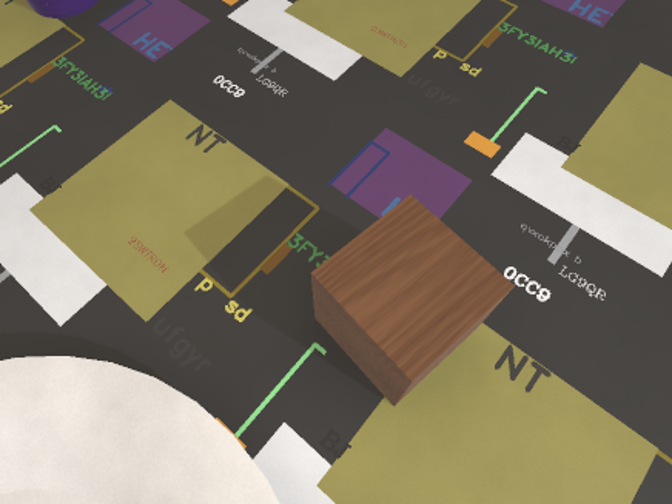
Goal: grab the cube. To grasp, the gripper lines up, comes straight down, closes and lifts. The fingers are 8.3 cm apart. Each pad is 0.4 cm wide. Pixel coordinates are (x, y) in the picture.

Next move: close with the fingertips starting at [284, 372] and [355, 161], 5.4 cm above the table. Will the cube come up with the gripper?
No
